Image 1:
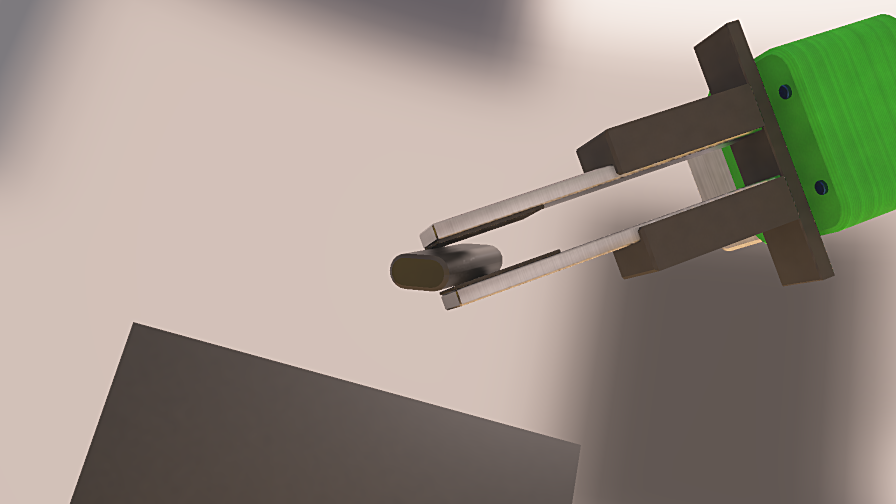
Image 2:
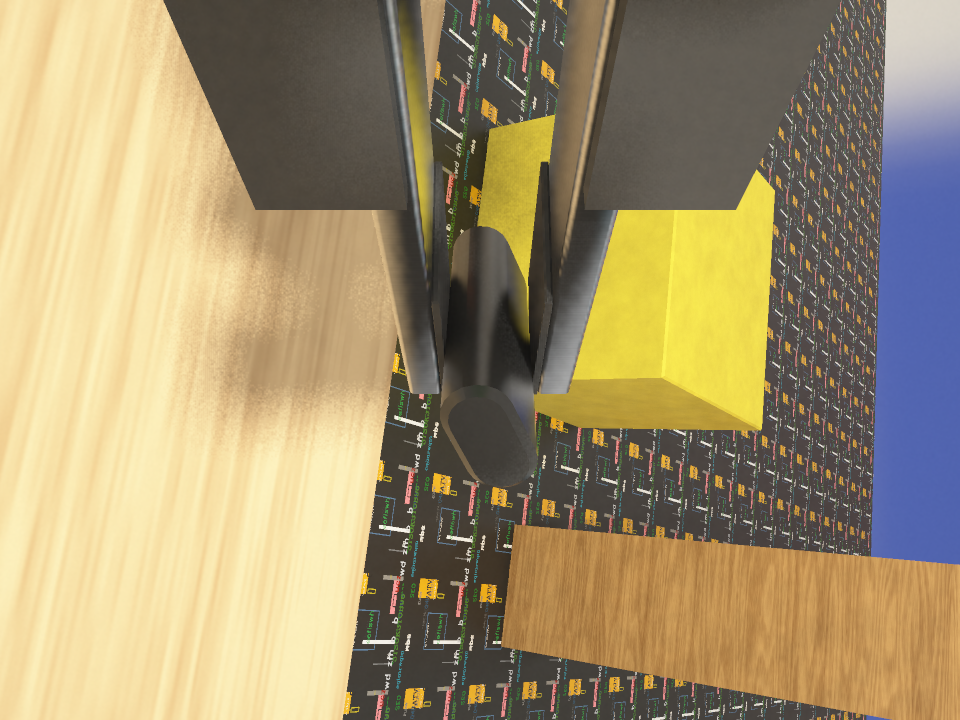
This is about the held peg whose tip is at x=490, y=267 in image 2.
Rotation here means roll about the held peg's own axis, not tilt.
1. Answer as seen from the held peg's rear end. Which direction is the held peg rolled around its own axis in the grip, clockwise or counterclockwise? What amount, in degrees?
Counterclockwise, 23.2 degrees
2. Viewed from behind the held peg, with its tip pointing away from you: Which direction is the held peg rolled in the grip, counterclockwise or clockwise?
Counterclockwise
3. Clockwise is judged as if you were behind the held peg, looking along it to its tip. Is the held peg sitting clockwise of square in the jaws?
No
